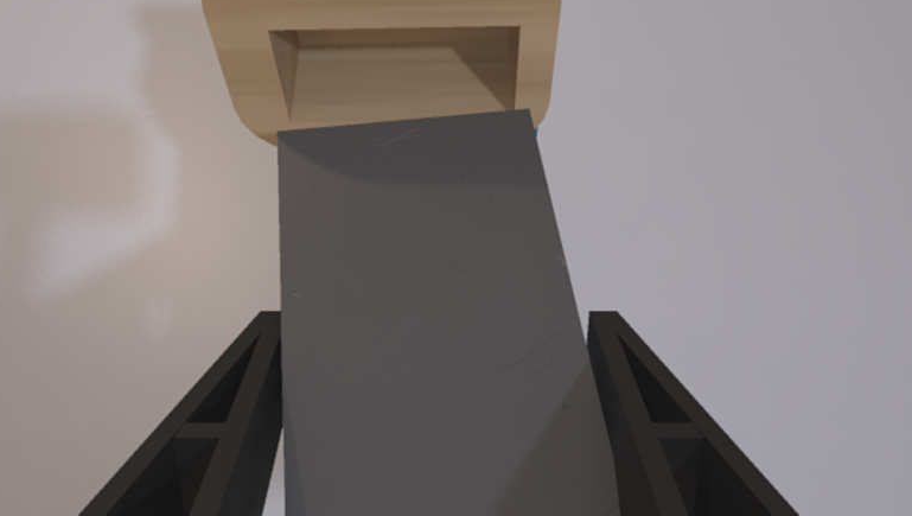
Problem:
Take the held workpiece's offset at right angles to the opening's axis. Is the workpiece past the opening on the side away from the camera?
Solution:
Yes
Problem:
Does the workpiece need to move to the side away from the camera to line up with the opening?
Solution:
No
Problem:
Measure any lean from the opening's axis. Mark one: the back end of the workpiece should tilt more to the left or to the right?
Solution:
left
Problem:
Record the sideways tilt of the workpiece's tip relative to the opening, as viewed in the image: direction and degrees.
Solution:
Left, 7°
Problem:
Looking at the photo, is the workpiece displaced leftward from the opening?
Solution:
No
